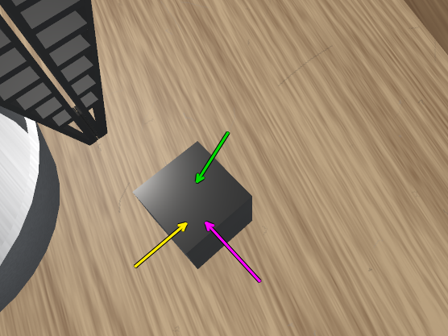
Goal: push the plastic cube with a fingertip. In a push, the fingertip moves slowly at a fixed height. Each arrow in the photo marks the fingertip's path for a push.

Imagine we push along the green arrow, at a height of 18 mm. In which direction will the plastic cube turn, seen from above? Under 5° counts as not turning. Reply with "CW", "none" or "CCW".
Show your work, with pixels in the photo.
The push goes from (227, 132) to (197, 181).
In the photo, it goes mostly down.
The center of mass is at (197, 207).
The push's line passes left of the center of mass.
Pushing down, left of the center of mass, turns it counterclockwise.
Answer: CCW
